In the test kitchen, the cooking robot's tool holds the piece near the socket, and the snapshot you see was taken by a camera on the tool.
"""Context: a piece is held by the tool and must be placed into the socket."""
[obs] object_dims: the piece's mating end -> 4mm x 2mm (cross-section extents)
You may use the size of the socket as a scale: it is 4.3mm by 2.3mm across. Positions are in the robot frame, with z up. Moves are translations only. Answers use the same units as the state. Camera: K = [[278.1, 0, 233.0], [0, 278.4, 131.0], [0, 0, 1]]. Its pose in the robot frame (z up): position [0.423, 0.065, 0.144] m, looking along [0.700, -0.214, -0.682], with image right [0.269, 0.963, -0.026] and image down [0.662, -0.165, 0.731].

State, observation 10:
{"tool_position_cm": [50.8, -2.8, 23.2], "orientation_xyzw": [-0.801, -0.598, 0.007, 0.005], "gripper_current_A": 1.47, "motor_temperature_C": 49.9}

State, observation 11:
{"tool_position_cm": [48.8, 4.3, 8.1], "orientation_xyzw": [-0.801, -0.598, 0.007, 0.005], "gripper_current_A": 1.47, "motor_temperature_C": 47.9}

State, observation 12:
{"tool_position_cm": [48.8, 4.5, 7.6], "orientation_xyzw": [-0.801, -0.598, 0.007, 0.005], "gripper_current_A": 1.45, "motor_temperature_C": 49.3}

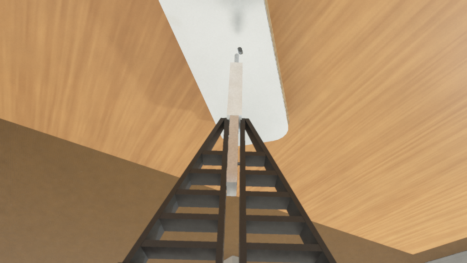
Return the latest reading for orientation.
[-0.801, -0.598, 0.007, 0.005]
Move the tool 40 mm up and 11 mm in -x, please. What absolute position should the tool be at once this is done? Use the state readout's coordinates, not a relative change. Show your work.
Now at [48.8, 4.5, 7.6]
Move by [-1.1, 0.0, 4.0]
x: 48.8 - 1.1 = 47.7
y: 4.5 + 0.0 = 4.5
z: 7.6 + 4.0 = 11.6
=> [47.7, 4.5, 11.6]
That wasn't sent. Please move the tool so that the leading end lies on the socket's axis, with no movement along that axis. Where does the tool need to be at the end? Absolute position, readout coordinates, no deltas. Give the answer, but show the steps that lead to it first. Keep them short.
Now at [48.8, 4.5, 7.6]
Move by [0.5, 0.0, 0.0]
x: 48.8 + 0.5 = 49.3
y: 4.5 + 0.0 = 4.5
z: 7.6 + 0.0 = 7.6
=> [49.3, 4.5, 7.6]
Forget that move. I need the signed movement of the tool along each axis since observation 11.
[0.0, 0.2, -0.5]
